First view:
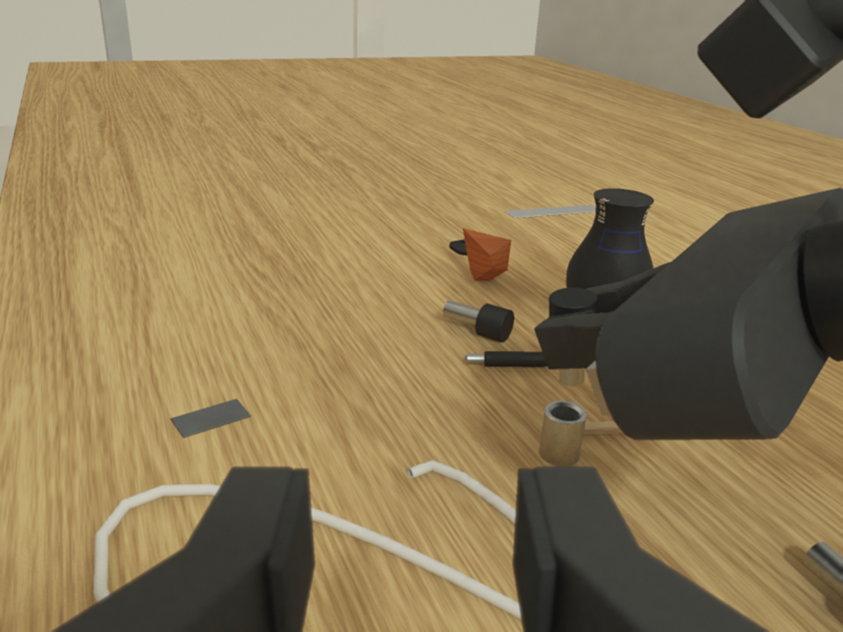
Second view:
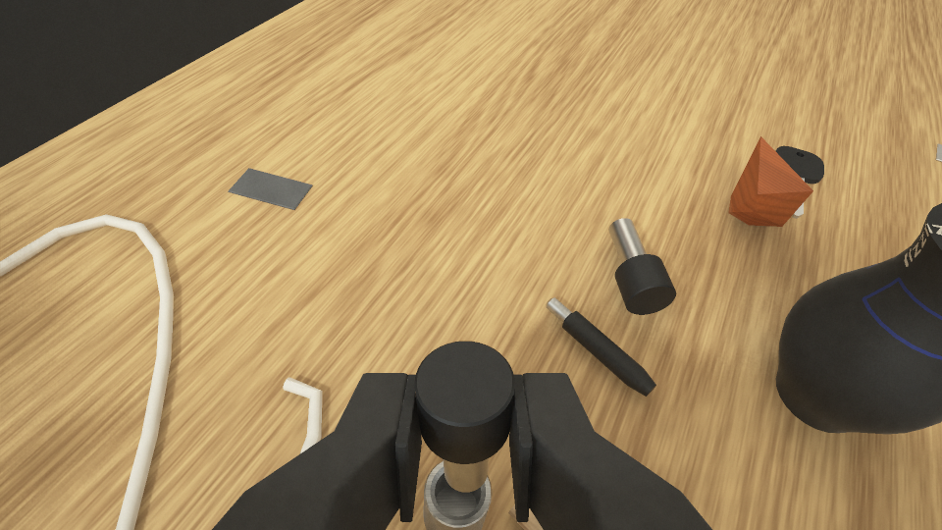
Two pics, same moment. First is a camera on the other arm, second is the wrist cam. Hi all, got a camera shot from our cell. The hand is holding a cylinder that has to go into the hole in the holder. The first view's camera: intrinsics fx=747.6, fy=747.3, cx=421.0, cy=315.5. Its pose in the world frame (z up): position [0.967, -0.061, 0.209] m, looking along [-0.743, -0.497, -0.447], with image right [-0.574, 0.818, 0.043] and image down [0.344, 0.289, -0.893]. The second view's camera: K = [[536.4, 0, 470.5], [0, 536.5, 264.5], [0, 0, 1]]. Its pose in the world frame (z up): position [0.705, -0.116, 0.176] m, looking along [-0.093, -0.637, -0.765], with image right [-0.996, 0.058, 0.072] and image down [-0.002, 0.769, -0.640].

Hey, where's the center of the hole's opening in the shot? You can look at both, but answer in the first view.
[565, 411]
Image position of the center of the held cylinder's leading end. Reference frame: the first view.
[571, 379]
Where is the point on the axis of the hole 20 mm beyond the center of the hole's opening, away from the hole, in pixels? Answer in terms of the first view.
[571, 373]
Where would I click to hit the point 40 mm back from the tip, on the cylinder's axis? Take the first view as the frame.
[573, 297]
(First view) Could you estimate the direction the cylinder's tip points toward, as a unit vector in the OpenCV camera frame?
[0.08, 0.89, 0.44]
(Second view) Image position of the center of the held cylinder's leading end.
[466, 470]
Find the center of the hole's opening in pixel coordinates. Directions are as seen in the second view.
[458, 490]
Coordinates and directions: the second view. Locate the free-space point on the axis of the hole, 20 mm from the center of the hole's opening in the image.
[462, 464]
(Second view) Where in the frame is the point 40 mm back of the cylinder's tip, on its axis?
[464, 381]
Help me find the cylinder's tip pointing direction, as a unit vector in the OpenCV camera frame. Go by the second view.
[0.00, 0.71, 0.70]
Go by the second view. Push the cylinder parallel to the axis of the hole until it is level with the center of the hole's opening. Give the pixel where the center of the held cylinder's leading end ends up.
[462, 490]
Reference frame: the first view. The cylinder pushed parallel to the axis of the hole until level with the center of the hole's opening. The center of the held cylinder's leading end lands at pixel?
[567, 410]
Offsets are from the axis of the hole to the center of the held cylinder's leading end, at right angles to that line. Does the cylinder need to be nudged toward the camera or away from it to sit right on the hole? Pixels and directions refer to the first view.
Toward it
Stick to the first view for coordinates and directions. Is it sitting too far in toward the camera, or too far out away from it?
Too far out away from it
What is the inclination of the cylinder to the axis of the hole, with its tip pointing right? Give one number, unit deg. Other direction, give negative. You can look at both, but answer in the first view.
+7
